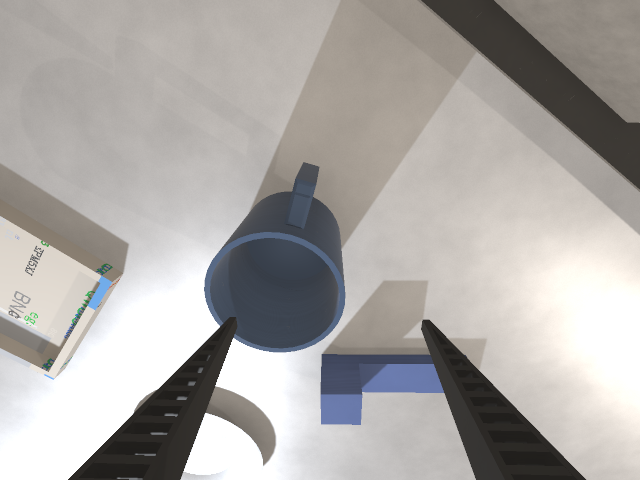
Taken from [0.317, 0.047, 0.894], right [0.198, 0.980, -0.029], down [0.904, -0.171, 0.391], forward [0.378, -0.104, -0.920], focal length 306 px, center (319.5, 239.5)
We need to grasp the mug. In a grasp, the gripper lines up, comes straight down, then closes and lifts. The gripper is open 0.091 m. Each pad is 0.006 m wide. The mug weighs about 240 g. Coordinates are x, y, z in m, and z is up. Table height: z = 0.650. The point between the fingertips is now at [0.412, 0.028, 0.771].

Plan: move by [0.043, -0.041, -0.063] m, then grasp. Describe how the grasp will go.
A finger catches its edge, and pushes it aside.

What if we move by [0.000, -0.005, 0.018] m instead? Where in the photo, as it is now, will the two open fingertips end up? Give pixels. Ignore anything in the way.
[214, 348] and [421, 352]

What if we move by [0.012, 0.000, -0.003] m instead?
[245, 336] and [421, 338]

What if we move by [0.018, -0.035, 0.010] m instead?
[175, 374] and [357, 378]

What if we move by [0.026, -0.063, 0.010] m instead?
[130, 392] and [305, 396]
